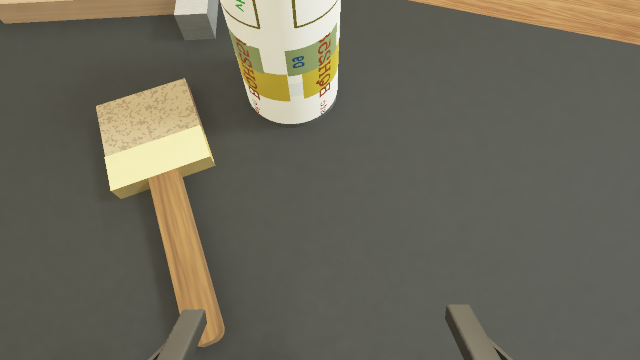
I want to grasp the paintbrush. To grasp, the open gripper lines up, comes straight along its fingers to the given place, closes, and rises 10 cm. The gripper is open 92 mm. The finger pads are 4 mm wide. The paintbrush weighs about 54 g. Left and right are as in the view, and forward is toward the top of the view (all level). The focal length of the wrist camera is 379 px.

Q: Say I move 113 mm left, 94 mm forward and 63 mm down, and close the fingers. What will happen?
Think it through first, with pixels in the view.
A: Open fingertips: (80, 175) and (221, 172)
Their height above the table: 7 mm
Way in: clear.
The fingers overlap it by 10 mm from their tips.
Width at the pads: 46 mm
Once gripped, the pads press on it about 25° from head-on.
Weight: about 54 g
Center of mass: (163, 171)
The pads can hold that.
Answer: It's held firmly, and lifts cleanly.

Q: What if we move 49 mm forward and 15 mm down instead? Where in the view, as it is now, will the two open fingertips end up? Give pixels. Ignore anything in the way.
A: (228, 211) and (421, 207)
